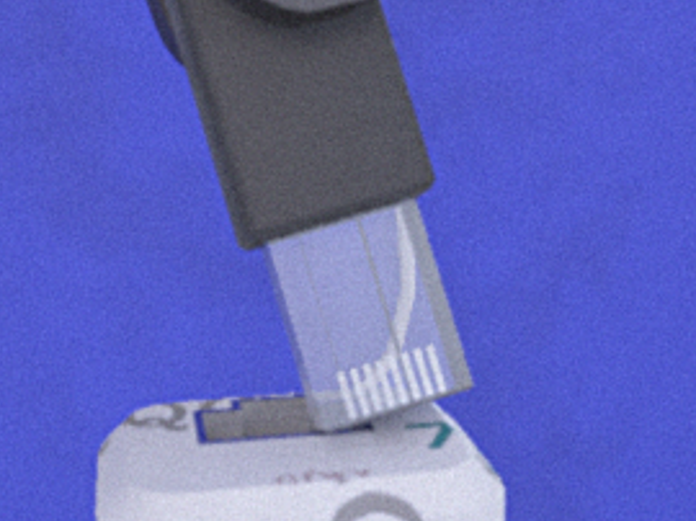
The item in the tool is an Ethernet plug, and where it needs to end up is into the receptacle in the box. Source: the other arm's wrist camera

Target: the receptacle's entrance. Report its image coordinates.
(280,421)

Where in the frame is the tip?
(393,409)

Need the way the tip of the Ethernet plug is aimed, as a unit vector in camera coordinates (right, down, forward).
[0.29, 0.95, -0.08]

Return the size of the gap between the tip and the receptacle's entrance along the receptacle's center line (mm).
2.1 mm

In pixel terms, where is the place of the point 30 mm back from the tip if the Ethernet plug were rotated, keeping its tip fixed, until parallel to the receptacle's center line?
(379,11)

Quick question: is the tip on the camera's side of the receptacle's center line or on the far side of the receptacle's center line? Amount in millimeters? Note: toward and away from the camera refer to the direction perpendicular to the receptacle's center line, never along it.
Camera's side, 4.8 mm

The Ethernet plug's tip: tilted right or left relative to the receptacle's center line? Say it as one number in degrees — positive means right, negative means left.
+14.6

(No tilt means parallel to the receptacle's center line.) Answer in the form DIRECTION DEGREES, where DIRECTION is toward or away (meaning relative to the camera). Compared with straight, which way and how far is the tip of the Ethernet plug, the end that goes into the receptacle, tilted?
toward 13.5

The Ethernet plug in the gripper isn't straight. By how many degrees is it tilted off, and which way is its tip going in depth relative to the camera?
13.5°, tip toward the camera
